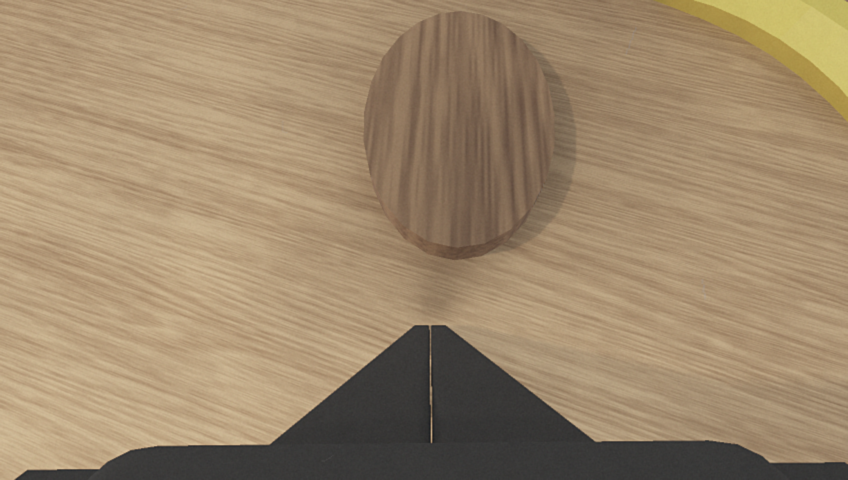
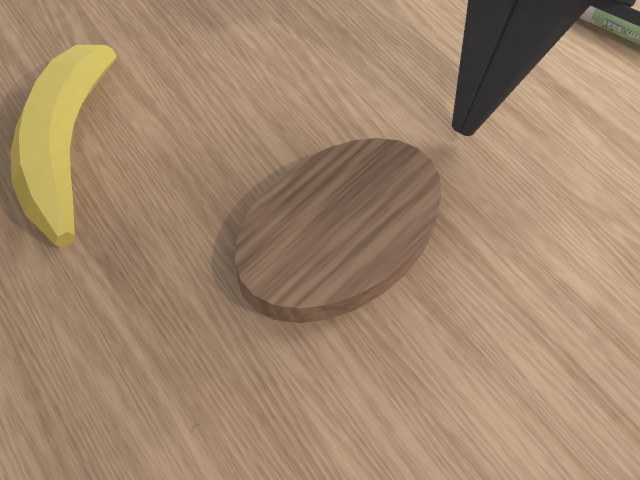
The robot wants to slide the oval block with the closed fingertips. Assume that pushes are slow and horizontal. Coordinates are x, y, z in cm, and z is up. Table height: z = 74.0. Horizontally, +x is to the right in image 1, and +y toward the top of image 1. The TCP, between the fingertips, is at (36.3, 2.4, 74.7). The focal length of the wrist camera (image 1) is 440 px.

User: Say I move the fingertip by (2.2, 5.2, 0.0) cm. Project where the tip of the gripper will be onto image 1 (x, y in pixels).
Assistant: (485, 196)

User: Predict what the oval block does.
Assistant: It slides, and turns counterclockwise by about 10° (seen from above).
